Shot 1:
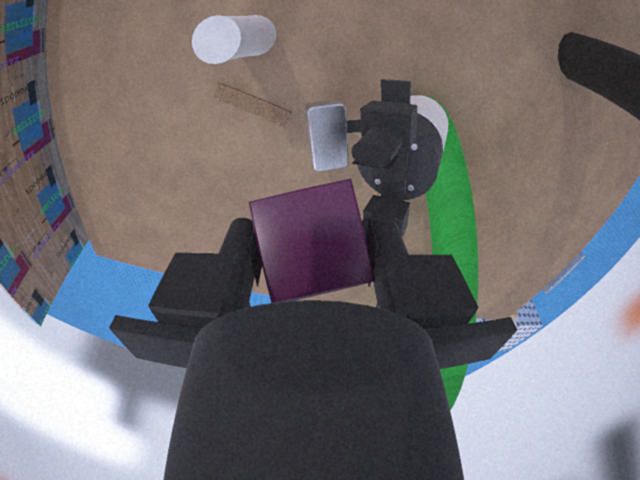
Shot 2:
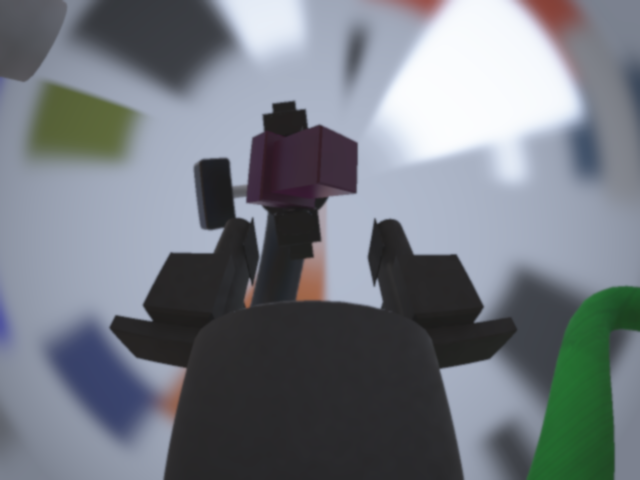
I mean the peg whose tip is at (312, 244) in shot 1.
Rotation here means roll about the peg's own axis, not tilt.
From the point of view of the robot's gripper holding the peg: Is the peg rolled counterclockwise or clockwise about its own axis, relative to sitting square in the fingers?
Counterclockwise

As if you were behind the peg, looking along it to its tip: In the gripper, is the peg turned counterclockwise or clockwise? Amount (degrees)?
13.4° counterclockwise

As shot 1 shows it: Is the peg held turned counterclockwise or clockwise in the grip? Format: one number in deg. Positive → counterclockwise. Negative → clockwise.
13.4
